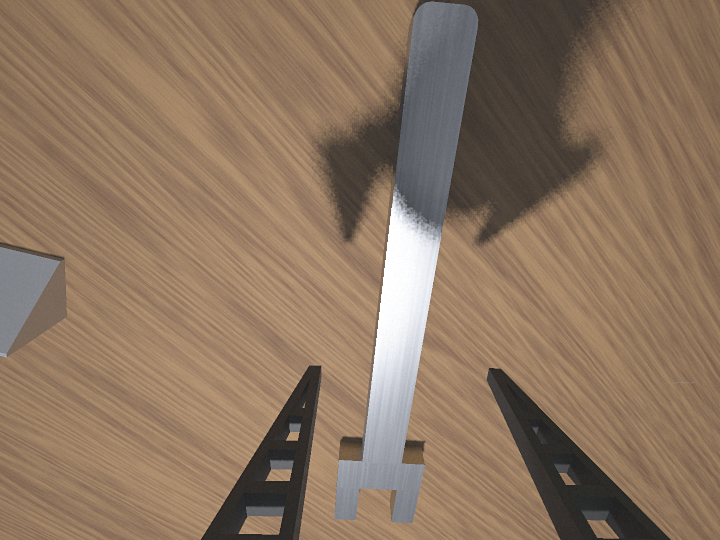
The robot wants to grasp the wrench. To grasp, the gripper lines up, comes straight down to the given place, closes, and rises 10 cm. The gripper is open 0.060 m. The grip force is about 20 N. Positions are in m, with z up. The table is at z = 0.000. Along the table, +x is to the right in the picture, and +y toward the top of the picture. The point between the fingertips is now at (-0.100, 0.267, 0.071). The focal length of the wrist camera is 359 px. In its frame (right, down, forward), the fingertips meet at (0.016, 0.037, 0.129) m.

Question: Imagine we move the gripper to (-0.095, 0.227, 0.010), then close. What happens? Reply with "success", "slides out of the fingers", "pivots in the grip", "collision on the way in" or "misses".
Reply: success

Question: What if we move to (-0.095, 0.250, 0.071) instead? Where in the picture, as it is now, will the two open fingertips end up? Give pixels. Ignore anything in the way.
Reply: (335, 407) and (493, 409)

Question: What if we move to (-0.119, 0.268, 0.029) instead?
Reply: (288, 309) and (416, 312)
